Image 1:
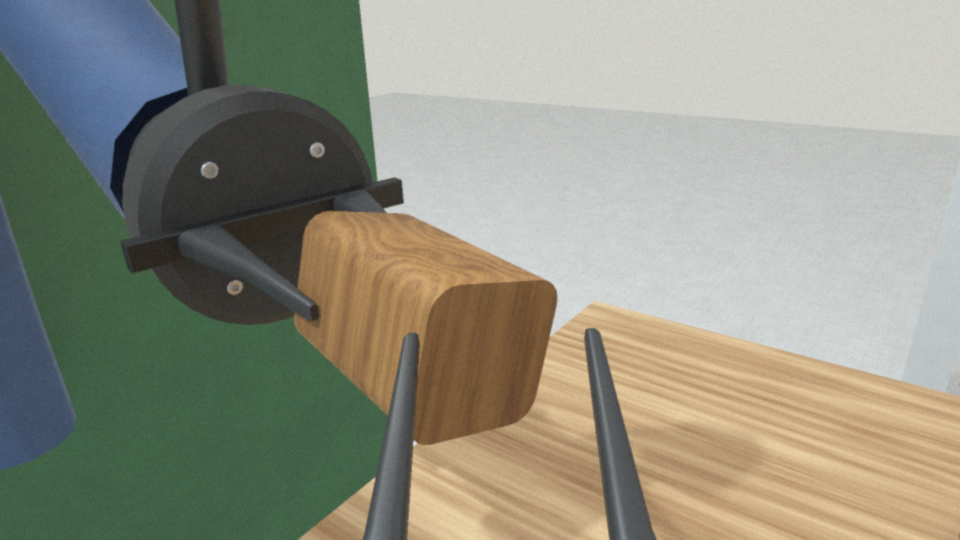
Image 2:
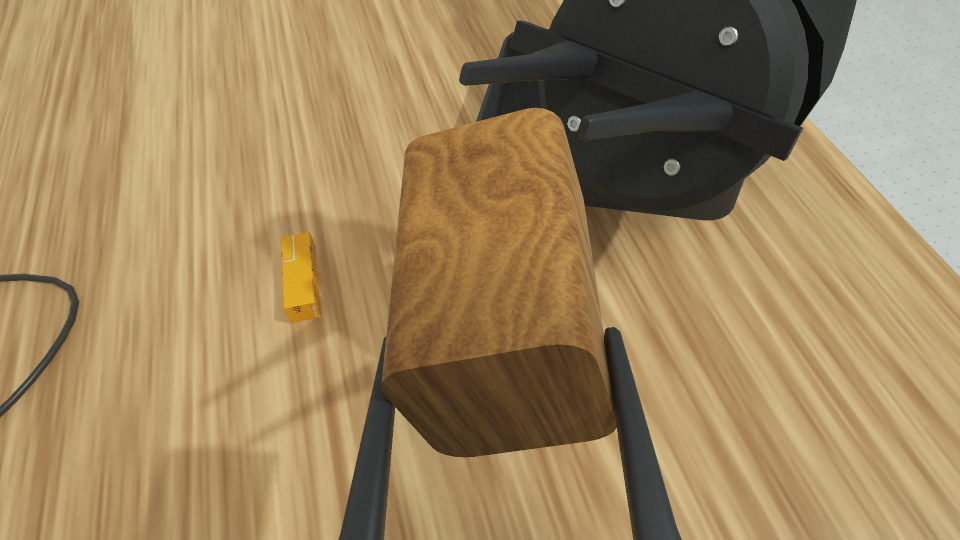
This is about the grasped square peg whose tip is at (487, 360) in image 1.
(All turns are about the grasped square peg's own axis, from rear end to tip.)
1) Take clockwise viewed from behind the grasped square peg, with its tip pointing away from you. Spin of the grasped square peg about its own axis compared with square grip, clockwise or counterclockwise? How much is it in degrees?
counterclockwise, 15 deg
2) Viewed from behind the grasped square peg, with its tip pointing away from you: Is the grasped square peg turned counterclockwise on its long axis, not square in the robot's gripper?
yes
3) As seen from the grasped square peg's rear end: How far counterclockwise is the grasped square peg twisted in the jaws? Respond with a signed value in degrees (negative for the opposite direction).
15
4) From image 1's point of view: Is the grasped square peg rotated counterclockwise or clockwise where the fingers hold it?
clockwise
